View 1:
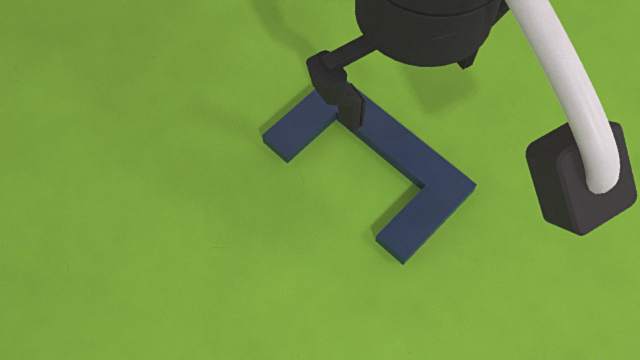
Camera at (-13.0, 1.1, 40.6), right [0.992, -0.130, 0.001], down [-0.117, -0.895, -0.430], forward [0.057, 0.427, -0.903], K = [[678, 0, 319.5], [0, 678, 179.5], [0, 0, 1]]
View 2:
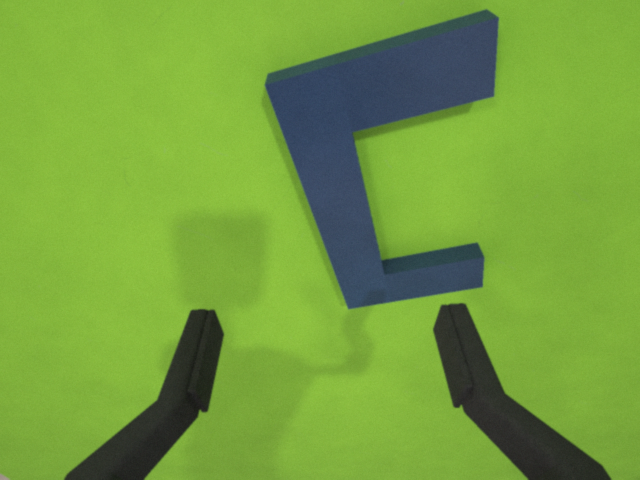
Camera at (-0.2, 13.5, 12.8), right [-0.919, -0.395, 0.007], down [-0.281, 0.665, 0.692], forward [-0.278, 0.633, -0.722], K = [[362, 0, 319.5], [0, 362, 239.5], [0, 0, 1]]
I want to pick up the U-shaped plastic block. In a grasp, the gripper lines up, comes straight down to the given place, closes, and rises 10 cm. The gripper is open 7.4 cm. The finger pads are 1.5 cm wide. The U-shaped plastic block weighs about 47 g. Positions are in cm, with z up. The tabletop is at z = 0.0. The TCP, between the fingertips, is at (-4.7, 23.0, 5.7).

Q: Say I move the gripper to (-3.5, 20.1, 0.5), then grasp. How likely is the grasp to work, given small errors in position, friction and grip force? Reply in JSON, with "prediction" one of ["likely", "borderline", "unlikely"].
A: {"prediction": "likely"}
